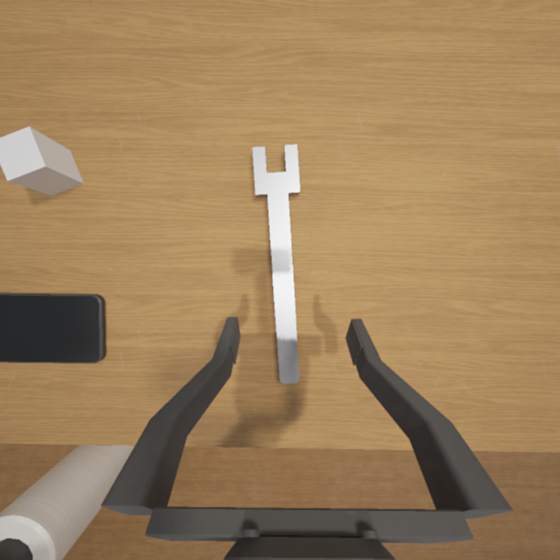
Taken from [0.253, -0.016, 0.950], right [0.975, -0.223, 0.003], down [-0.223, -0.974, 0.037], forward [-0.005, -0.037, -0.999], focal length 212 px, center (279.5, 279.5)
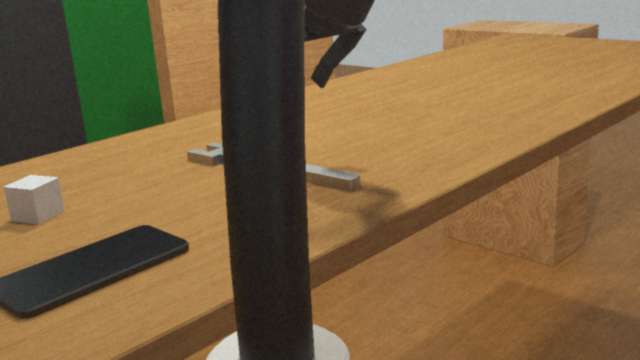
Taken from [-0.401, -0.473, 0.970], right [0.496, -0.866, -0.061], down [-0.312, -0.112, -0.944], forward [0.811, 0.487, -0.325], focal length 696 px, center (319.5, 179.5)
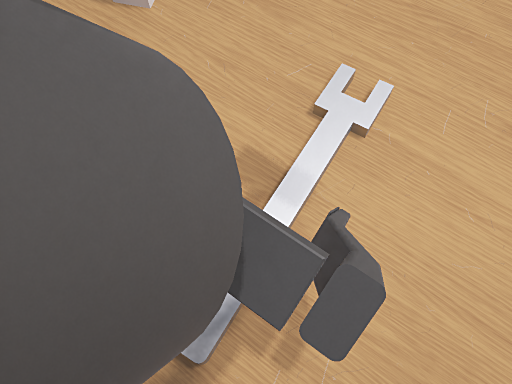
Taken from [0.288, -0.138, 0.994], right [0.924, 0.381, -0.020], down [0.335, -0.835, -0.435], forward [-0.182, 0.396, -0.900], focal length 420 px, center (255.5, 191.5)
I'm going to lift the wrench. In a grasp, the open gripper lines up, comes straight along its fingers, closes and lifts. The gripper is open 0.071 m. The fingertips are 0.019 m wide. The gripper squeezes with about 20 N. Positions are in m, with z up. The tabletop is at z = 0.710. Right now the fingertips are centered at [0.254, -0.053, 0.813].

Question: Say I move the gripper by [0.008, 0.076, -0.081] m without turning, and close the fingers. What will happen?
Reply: The fingers miss it, and close on air.
